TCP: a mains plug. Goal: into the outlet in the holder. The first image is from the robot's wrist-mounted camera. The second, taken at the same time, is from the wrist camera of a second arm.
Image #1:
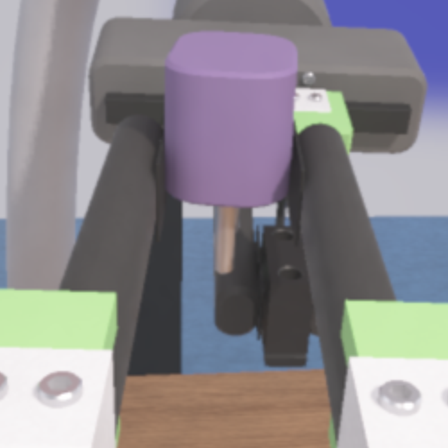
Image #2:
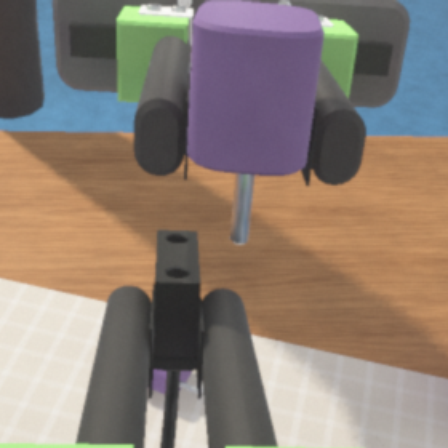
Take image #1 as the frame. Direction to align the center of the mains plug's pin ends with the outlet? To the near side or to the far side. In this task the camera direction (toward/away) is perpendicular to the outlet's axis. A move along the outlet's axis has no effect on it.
Far side
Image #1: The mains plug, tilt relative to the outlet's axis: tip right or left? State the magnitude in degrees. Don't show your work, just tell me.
Right, 1°
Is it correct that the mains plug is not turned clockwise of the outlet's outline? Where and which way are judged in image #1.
No
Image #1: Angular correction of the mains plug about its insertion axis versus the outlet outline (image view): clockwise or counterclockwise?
counterclockwise
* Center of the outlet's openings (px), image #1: (287, 252)
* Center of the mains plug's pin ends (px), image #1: (226, 249)
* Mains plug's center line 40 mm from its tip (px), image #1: (232, 81)
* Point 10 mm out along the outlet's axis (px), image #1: (290, 216)
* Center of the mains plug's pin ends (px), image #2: (240, 224)
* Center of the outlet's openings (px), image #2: (177, 254)
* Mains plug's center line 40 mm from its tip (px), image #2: (256, 49)
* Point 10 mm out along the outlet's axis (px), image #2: (178, 214)
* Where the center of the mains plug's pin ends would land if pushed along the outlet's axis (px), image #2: (238, 243)
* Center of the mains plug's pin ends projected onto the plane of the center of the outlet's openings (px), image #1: (225, 267)
